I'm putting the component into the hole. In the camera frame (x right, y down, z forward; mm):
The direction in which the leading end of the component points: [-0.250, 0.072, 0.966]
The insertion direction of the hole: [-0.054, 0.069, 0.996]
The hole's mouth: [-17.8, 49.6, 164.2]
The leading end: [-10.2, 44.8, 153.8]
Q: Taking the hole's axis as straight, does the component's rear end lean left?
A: no

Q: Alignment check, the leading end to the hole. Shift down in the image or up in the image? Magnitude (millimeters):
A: down, 4 mm

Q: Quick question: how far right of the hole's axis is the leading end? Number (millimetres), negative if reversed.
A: +7
